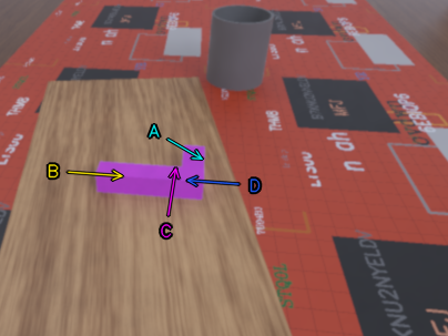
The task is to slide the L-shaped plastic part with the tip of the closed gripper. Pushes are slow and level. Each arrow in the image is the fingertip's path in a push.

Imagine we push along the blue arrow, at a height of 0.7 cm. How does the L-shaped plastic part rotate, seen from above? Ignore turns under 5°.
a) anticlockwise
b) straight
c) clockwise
b
